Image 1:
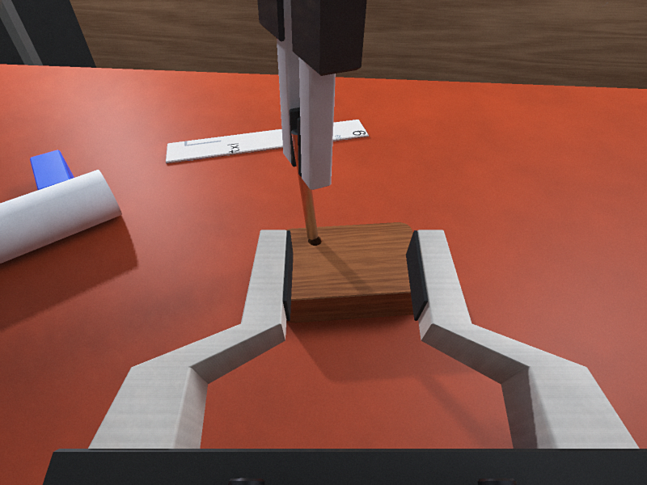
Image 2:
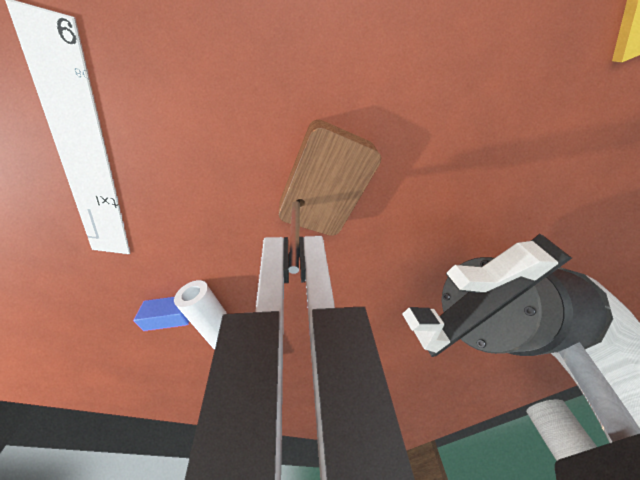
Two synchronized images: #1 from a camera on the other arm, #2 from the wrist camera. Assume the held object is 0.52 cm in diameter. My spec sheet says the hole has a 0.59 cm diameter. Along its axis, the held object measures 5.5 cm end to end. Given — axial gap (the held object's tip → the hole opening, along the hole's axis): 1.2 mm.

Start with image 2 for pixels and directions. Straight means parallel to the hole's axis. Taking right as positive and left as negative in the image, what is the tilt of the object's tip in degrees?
2°
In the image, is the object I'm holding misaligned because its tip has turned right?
Yes
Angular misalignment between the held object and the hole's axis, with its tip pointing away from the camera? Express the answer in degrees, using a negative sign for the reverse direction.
-3
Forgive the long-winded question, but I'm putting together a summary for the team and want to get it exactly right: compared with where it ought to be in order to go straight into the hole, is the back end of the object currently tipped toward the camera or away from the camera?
Away
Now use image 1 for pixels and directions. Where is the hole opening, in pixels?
[315, 240]
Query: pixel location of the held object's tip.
[312, 235]
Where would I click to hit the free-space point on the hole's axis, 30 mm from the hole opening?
[312, 189]
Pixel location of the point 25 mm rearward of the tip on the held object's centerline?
[306, 194]
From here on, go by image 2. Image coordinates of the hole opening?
[300, 203]
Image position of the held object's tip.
[296, 204]
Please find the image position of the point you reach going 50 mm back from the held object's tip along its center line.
[293, 262]
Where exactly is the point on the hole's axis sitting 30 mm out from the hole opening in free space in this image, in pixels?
[301, 231]
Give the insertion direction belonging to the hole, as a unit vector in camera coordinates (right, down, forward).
[-0.08, -0.63, 0.77]
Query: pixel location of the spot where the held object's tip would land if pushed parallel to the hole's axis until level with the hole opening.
[296, 203]
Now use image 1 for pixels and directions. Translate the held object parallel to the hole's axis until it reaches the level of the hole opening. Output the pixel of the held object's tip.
[312, 237]
